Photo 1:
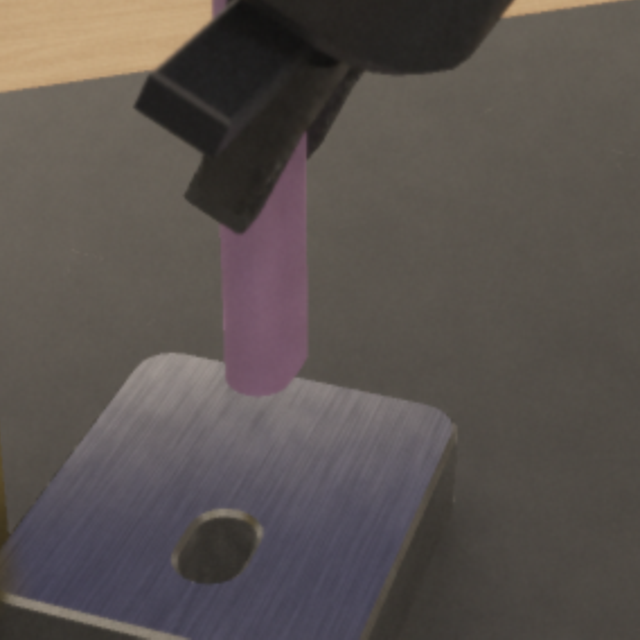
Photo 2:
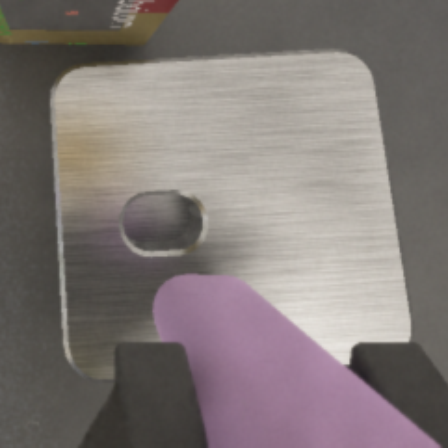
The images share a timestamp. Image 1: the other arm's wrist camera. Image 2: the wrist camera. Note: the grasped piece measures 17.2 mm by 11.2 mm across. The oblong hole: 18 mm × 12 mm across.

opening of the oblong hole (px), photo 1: x=217, y=545
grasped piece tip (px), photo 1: x=266, y=364
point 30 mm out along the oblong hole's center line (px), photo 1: x=214, y=408
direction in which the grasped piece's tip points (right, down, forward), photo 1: [-0.02, 0.87, 0.48]
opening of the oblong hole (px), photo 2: x=163, y=223
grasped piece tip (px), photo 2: x=206, y=311
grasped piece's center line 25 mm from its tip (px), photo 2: x=240, y=358
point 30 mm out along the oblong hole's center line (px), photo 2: x=187, y=240
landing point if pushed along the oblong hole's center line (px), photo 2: x=168, y=268
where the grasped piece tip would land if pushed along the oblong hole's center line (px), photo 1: x=267, y=556

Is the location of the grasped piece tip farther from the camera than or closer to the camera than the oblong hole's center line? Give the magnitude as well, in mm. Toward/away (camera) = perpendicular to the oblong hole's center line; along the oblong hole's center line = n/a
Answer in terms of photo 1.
3.4 mm closer

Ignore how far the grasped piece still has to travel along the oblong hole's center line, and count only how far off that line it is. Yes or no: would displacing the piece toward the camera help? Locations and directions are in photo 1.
No

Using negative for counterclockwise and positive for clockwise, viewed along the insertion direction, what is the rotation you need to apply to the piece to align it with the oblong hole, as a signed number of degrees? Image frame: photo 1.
-3.4°

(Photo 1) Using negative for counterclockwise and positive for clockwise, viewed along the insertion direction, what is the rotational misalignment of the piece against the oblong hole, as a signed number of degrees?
+3.4°

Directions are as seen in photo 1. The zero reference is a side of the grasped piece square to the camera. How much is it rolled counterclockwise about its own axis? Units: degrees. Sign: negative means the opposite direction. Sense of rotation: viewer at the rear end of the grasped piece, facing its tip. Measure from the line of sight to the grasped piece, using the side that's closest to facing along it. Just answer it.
-24.9

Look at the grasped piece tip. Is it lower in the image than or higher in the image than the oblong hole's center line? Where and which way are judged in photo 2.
lower
